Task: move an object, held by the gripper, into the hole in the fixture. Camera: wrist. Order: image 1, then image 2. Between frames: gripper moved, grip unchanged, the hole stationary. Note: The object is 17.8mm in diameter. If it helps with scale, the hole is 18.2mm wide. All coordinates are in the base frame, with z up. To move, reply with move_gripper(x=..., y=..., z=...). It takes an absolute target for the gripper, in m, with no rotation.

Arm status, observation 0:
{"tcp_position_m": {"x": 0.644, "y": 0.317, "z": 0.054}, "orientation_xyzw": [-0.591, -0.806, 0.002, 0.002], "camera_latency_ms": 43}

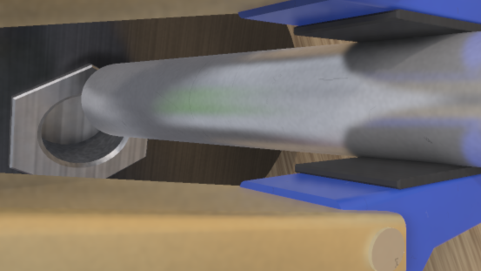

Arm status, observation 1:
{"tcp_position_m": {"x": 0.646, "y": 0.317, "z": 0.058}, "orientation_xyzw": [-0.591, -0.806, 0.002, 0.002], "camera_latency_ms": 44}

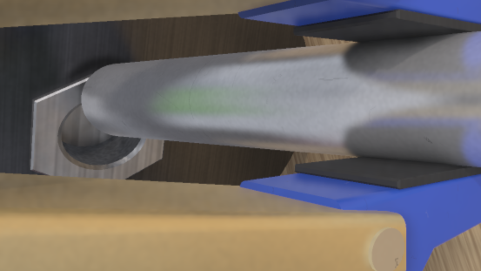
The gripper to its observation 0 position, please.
move_gripper(x=0.644, y=0.317, z=0.054)
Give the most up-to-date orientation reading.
[-0.591, -0.806, 0.002, 0.002]
